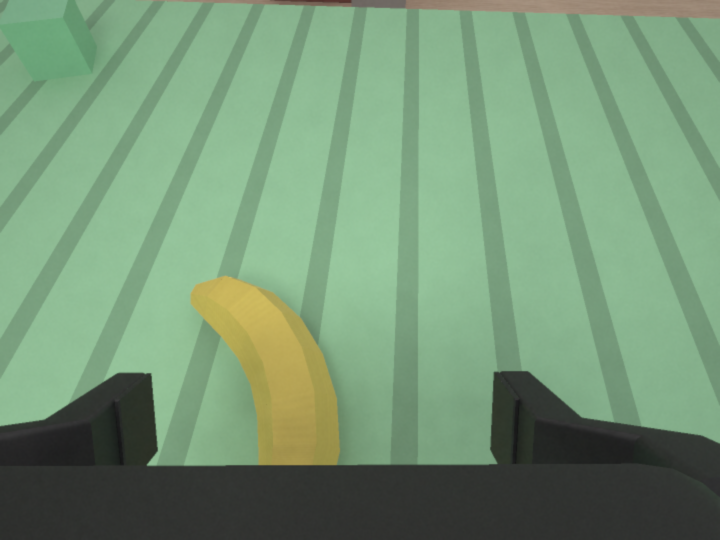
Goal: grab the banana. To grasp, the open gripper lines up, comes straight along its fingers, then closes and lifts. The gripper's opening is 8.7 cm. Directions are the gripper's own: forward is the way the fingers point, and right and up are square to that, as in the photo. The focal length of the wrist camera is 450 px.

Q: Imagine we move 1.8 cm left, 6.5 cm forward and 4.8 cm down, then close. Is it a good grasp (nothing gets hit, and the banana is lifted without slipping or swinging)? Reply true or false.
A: true
